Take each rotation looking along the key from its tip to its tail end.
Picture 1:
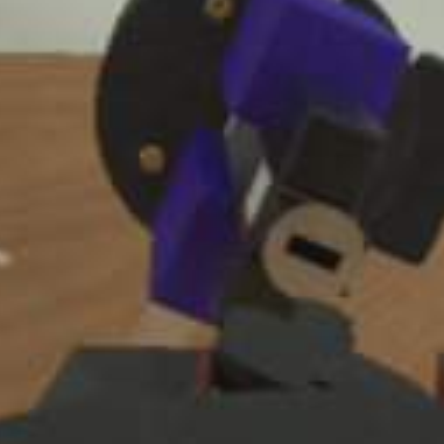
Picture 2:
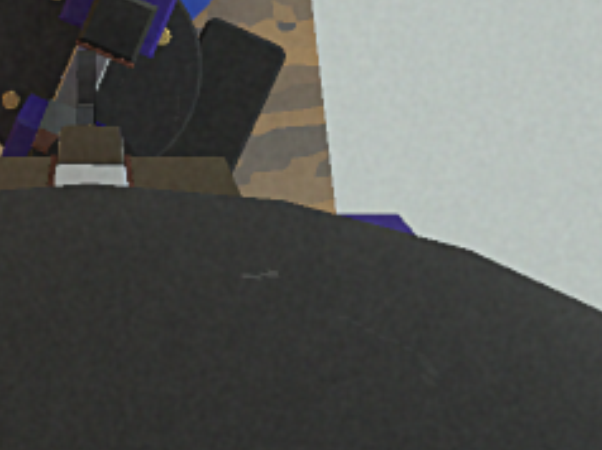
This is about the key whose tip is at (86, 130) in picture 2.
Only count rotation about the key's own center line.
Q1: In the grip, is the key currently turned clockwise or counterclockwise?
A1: Counterclockwise

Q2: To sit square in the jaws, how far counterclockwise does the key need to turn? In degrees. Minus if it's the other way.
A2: -23.4

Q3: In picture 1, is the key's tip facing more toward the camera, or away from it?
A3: Away
